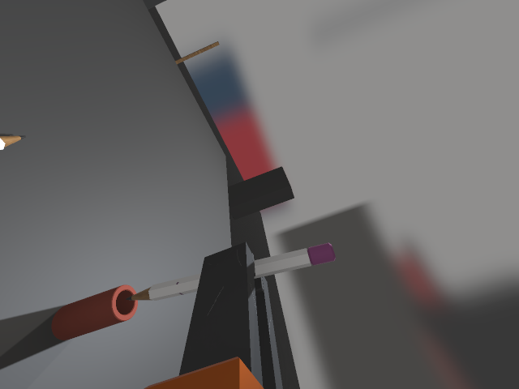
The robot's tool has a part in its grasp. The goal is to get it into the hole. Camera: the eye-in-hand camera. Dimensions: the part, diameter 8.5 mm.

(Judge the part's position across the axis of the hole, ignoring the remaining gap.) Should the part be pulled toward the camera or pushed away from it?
pushed

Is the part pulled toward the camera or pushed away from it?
pulled

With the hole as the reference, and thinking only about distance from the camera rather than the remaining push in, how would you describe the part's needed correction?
Further from the camera

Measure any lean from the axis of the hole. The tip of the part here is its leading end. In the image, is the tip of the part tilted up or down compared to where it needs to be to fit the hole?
up

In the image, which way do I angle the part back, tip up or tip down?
Tip down

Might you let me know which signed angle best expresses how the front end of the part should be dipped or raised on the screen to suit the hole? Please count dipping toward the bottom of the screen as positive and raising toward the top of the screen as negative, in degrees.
+5°

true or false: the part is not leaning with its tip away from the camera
false
